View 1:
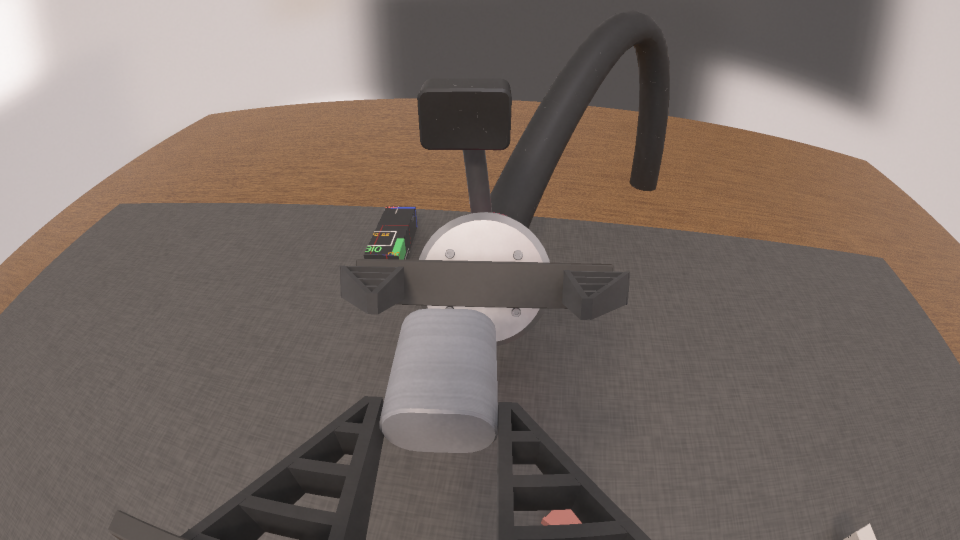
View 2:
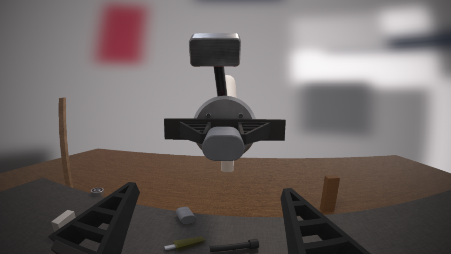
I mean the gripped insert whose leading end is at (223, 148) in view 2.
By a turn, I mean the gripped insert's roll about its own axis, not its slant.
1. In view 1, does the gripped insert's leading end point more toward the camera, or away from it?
Away

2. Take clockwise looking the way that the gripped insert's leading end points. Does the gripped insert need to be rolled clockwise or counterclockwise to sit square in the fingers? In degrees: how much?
0 degrees
